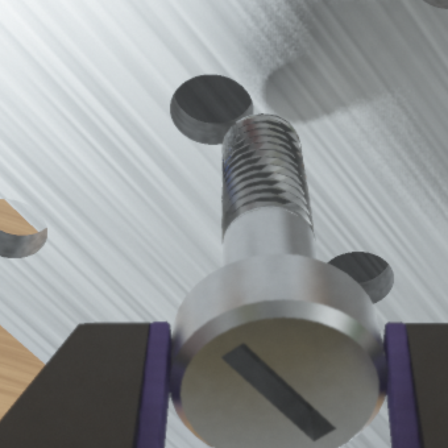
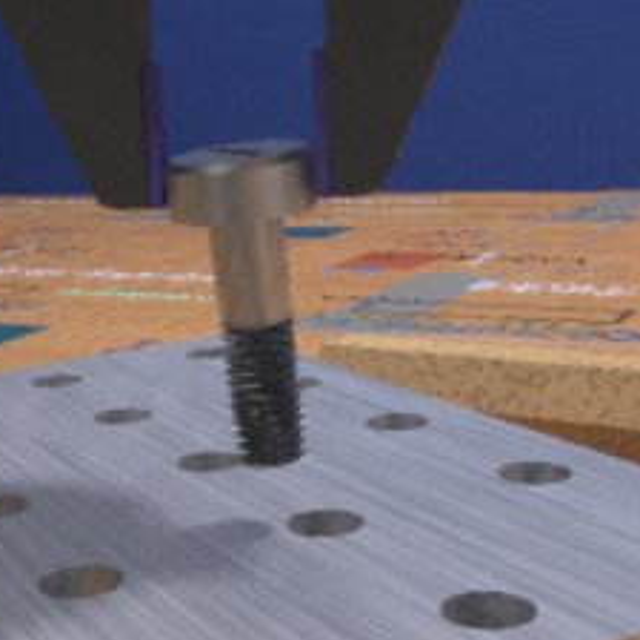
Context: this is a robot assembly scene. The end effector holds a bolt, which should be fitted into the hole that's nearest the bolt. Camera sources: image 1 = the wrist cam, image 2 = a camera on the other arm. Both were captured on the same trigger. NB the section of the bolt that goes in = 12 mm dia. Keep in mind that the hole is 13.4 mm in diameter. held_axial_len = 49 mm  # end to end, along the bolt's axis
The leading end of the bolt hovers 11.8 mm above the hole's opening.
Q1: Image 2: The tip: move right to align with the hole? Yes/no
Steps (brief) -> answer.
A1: Tip at (272, 458), hole at (324, 523)
Gap along the axis ≈ 11.8 mm
Pushed straight in, it lands at (275, 526)
Its miss has a component of 48.8 px left
Scale that way ≈ 6.01 px/mm
Offset = 48.8 / 6.01 = 8.1 mm
=> yes
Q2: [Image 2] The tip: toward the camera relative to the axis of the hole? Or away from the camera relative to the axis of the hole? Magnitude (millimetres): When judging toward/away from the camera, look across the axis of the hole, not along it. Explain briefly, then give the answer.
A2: Image 2: tip at (272, 458), hole at (324, 523)
Image 1: tip at (261, 146), hole at (211, 110)
Let g be the gap along the axis, d the offset away from image 2's camera, and s the offset to the right in image 2
s ≈ -8.1 mm
In image 2 it looks 10.8 mm out along the axis: 0.94 g + 0.34 d + 0.01 s = 10.8
In image 1 it looks 4.6 mm out along the axis: 0.55 g + 0.82 d + 0.17 s = 4.6
Solving: g = 11.8 mm, d = -0.6 mm
=> toward, 0.6 mm
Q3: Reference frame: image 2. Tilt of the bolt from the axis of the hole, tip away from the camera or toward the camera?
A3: away
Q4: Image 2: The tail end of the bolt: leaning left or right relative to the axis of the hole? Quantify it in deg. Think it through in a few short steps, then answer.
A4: Tip at (272, 458)
30 mm back along its center line: (251, 277)
If it were straight, that would be at (262, 274)
The difference has a component of 10.7 px left
At about 6.43 px/mm, that's 10.7 / 6.43 = 1.7 mm
Its tail end leans asin(1.7 / 30) = 3° that way, so its tip points right
=> left, 3°
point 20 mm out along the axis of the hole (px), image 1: (204, 187)
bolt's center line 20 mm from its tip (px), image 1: (267, 226)
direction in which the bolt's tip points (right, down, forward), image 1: [-0.03, -0.47, 0.88]
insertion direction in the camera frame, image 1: [0.02, -0.53, 0.85]
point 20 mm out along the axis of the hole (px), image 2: (319, 406)
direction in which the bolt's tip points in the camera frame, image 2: [0.13, 0.91, 0.39]
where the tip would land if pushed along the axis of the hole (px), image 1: (262, 103)
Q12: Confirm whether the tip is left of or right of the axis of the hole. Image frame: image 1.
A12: right
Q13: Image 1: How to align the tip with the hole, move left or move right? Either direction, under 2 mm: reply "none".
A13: left
